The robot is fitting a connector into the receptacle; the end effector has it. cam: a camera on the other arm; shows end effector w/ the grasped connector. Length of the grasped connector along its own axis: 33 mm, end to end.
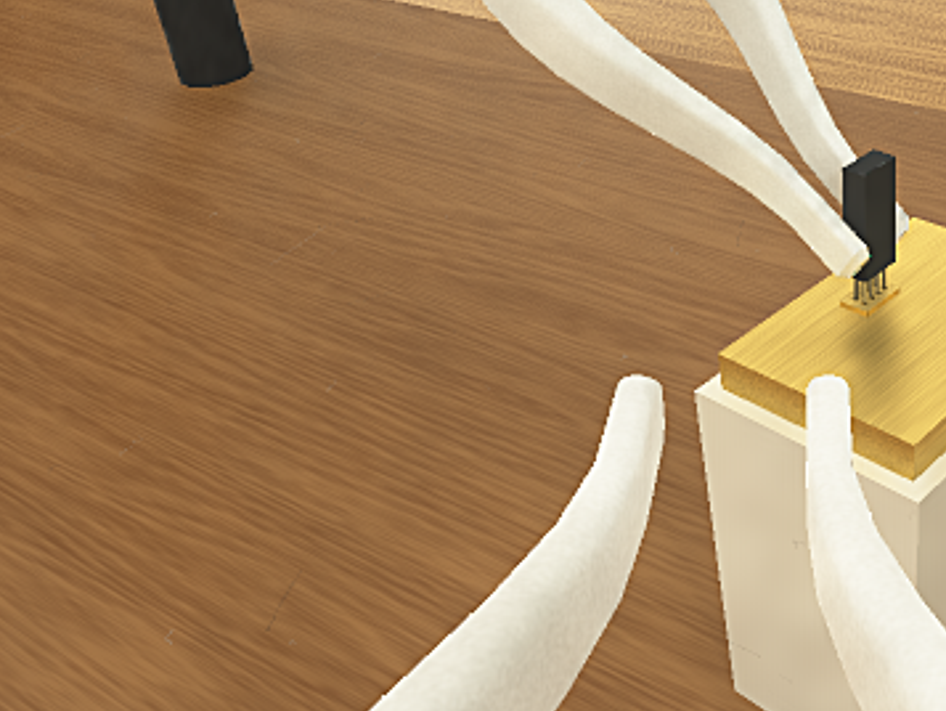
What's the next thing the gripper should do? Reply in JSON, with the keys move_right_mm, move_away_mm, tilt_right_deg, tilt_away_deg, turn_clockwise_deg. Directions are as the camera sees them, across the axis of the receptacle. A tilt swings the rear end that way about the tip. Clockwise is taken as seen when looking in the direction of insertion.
{"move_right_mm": 0.0, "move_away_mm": 0.0, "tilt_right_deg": 0, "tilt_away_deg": 0, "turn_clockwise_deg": 0}
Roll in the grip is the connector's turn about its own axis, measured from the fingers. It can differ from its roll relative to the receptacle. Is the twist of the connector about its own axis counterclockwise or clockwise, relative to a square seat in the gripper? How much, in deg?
Can't tell exactly from this view: probably between 6 degrees clockwise and 26 degrees counterclockwise. I'd look again from closer, or from another side.
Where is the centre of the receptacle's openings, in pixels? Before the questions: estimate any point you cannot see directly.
(870, 293)
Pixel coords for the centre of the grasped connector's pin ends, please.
(870, 292)
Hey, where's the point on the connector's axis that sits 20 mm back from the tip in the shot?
(869, 215)
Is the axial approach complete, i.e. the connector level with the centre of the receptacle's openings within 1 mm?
Yes
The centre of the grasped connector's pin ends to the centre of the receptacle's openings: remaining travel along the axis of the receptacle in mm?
0.2 mm
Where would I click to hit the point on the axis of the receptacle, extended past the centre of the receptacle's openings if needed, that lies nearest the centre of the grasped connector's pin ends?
(870, 292)
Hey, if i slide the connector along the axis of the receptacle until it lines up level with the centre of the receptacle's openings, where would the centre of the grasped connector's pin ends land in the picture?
(870, 293)
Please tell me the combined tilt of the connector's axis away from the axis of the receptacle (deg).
0
